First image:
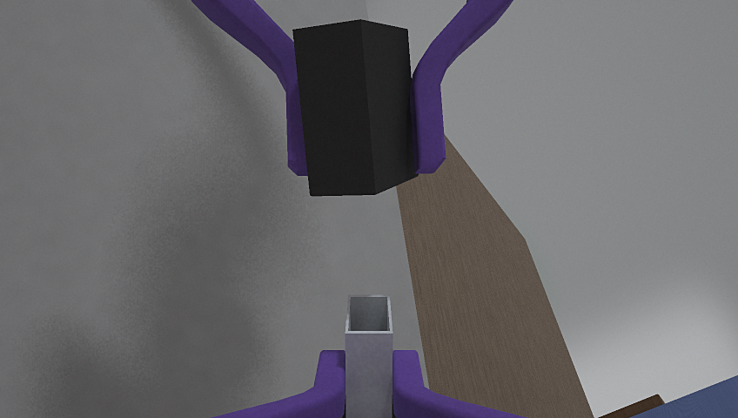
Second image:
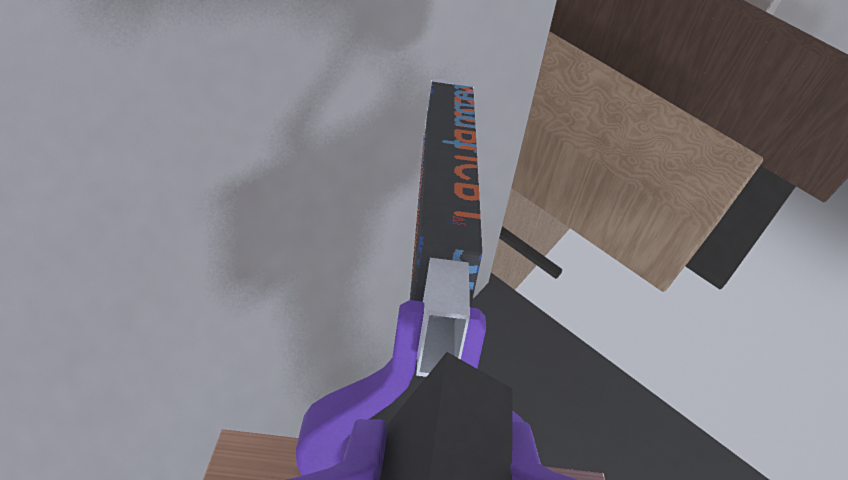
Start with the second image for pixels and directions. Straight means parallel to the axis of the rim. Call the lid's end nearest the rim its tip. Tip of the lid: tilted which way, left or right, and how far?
4° to the right
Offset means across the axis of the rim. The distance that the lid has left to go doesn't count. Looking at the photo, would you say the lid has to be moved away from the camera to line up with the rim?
Yes
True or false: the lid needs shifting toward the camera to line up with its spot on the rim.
False
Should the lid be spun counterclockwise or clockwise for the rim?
Counterclockwise
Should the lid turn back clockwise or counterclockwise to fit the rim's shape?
counterclockwise
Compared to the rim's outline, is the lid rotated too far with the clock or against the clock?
with
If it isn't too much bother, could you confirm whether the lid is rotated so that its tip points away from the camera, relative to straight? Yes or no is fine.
Yes
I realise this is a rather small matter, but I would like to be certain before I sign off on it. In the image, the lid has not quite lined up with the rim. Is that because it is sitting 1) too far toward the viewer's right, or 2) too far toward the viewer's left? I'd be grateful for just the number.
1
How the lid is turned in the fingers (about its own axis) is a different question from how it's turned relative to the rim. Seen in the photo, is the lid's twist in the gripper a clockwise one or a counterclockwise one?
It's a clockwise twist.
